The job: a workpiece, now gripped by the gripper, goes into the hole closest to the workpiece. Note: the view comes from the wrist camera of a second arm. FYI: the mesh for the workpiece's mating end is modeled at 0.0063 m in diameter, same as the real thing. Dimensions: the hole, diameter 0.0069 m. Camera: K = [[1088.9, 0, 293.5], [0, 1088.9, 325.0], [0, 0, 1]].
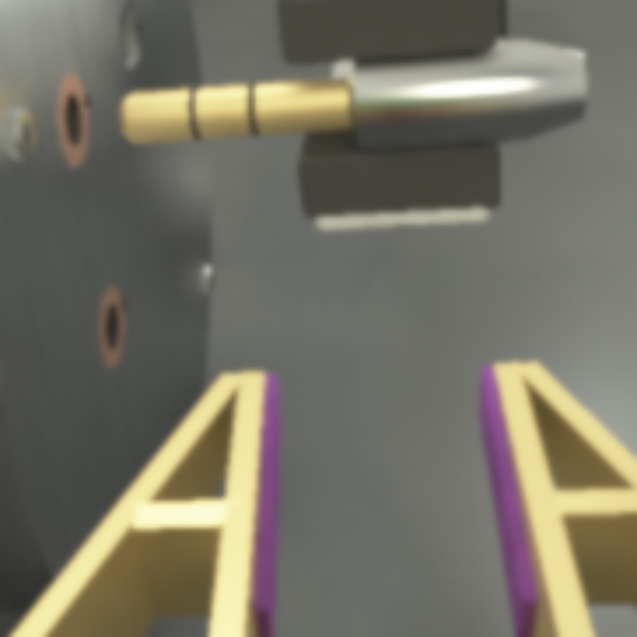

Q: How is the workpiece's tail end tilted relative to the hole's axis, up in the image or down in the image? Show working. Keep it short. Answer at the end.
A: Tip at [126, 119]
50 mm back along its center line: [521, 91]
If it were straight, that would be at [520, 111]
The difference has a component of 20.7 px up in the image
At about 8.33 px/mm, that's 20.7 / 8.33 = 2.5 mm
Its tail end leans asin(2.5 / 50) = 3° that way, so its tip points down in the image
=> up
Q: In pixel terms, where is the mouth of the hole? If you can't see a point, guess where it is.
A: [73, 120]
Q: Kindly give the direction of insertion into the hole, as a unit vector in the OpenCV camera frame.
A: [-0.99, 0.00, 0.12]
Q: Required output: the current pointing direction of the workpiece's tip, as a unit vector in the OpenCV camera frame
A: [-0.99, 0.04, 0.15]
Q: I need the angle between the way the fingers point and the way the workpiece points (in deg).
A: 90°
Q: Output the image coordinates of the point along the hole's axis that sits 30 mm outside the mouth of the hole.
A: [303, 115]
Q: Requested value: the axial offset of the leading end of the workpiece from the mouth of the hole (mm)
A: 7.1 mm
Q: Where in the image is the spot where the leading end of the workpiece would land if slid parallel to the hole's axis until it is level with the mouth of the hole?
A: [73, 120]
